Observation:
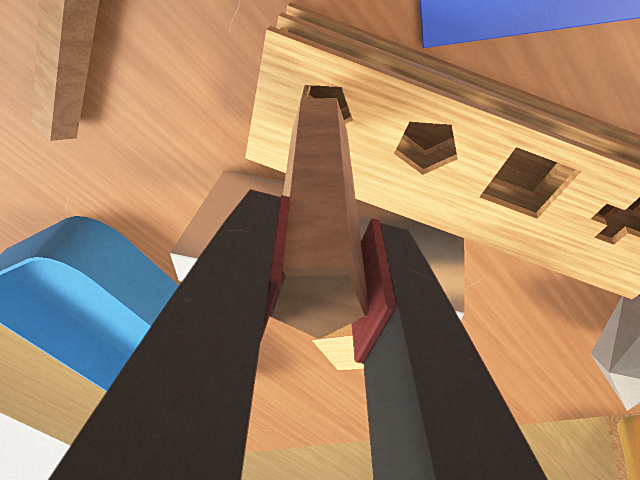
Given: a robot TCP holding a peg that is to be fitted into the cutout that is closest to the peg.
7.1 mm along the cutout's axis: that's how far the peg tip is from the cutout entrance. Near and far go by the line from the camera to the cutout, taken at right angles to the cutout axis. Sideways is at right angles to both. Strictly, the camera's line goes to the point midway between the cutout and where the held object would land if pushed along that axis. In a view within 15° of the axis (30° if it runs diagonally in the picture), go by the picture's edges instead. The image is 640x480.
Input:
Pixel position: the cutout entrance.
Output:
(324, 109)

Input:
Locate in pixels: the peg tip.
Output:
(319, 121)

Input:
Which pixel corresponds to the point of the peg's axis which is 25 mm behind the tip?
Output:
(318, 148)

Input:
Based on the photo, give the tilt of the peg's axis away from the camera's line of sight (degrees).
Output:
21

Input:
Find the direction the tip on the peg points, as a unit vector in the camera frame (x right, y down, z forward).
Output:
[0.00, -0.60, 0.80]

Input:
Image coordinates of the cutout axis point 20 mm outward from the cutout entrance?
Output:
(312, 136)

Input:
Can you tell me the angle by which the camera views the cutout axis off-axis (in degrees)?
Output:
31

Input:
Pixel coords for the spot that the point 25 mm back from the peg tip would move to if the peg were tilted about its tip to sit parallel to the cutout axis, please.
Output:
(302, 157)

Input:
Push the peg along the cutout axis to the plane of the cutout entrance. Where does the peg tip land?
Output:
(323, 112)

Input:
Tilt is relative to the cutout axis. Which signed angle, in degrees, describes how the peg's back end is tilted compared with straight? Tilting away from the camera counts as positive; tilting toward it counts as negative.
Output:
-13°

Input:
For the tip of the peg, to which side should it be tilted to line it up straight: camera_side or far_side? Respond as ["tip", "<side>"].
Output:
["tip", "camera_side"]

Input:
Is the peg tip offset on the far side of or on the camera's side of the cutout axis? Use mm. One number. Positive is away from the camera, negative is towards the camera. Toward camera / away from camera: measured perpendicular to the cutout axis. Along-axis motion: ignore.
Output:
1.3

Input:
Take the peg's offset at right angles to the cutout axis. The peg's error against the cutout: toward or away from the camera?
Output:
Away
